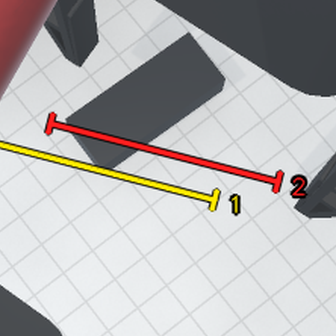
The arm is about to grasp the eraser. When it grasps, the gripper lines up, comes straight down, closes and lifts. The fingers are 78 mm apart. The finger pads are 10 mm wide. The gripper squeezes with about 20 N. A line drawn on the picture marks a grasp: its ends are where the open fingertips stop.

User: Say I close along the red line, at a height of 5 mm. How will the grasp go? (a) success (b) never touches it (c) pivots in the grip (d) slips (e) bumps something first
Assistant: a
